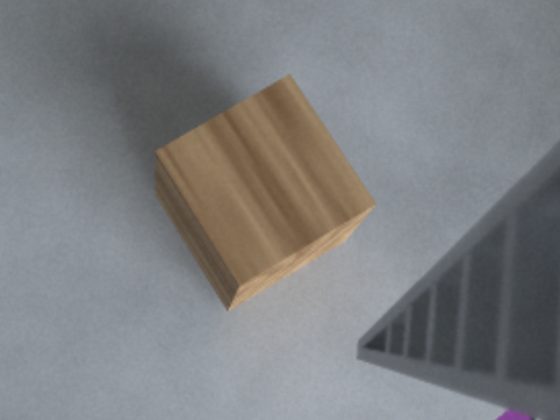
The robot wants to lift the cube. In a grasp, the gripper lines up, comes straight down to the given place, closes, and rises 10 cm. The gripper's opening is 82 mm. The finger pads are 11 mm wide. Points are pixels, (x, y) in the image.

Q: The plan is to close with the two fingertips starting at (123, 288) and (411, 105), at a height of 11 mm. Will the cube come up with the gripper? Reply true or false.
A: true
